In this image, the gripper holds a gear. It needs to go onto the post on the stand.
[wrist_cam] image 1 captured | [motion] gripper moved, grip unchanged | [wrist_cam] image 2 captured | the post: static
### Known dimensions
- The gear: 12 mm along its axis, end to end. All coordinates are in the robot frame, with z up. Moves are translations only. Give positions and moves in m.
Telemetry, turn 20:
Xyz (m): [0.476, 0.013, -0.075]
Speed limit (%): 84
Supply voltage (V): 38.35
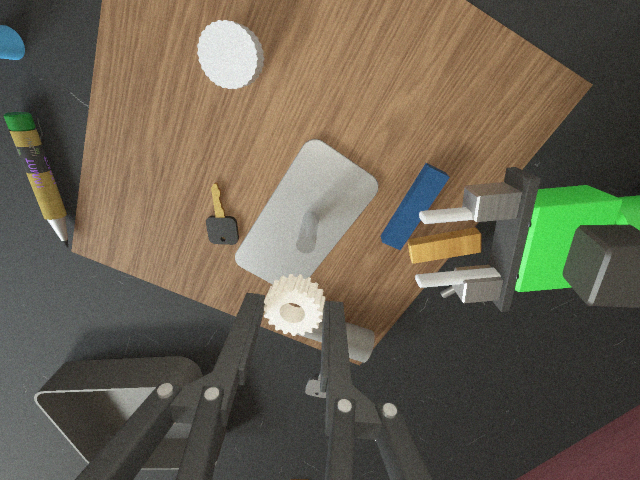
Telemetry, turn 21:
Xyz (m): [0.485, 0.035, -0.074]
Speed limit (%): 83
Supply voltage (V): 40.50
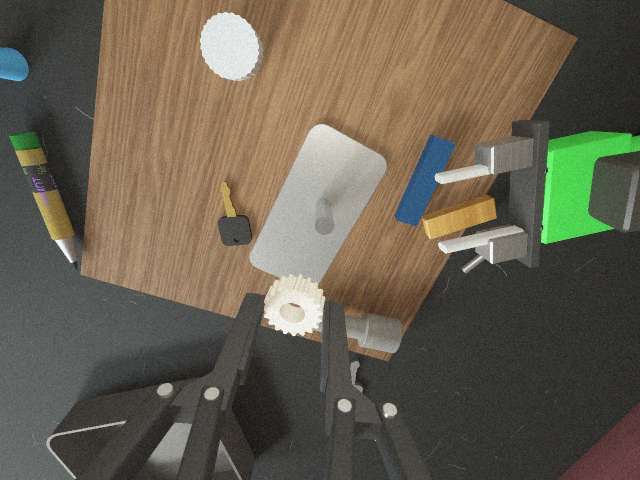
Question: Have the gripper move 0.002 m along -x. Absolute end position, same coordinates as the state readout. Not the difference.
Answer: [0.483, 0.035, -0.074]
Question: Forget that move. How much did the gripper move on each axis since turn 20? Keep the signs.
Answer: [0.009, 0.022, 0.001]
